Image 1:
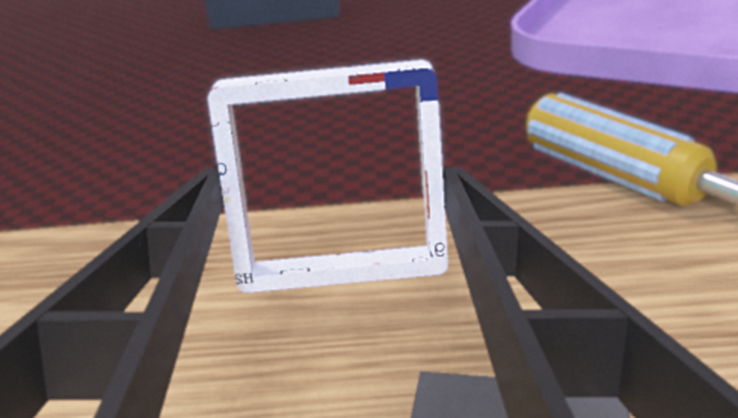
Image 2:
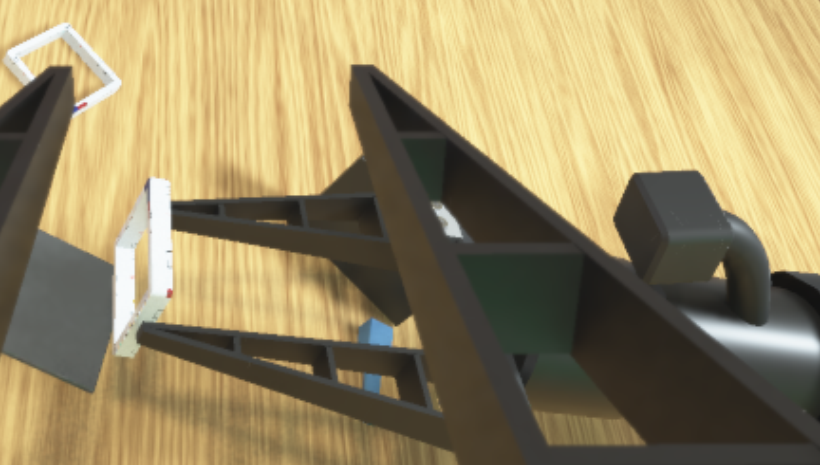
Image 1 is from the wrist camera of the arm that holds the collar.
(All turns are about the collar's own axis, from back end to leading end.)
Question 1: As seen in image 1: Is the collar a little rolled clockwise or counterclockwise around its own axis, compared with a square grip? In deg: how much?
Counterclockwise, 5°

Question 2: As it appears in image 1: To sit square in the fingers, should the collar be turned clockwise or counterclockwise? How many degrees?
Clockwise, 5°

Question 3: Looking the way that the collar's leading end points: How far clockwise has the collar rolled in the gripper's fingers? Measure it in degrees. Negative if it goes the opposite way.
-5
